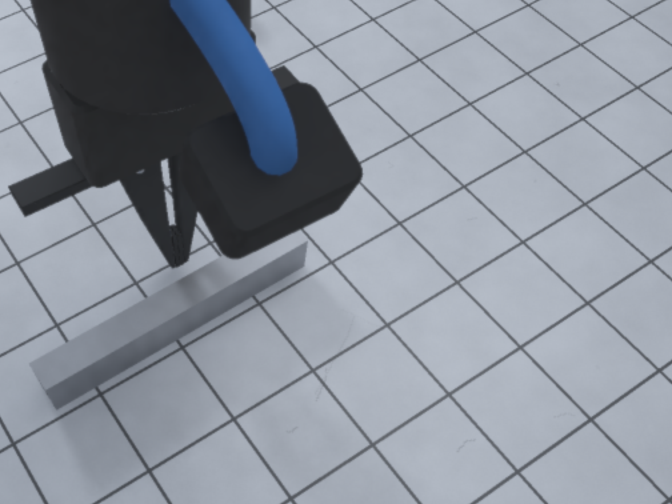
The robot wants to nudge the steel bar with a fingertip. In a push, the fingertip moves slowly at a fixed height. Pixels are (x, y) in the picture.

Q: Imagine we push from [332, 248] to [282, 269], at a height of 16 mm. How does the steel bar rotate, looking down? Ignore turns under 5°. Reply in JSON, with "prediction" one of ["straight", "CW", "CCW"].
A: {"prediction": "straight"}
